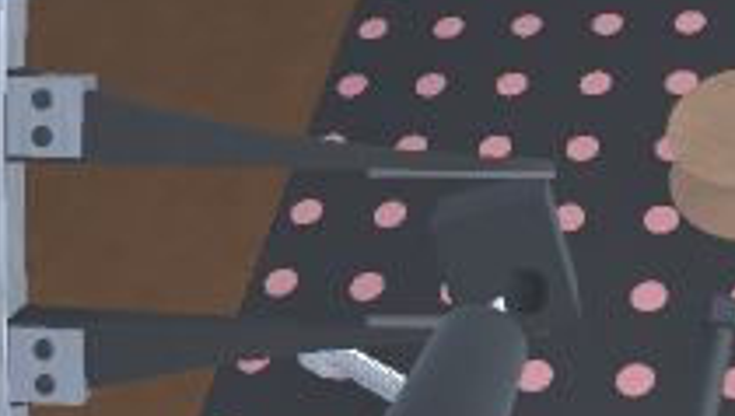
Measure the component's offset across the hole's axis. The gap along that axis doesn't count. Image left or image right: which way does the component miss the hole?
Image left
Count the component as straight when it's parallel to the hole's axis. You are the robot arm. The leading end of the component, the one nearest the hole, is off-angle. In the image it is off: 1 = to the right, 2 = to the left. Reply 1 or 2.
1
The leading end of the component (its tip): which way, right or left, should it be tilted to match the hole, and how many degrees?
Left, 4°
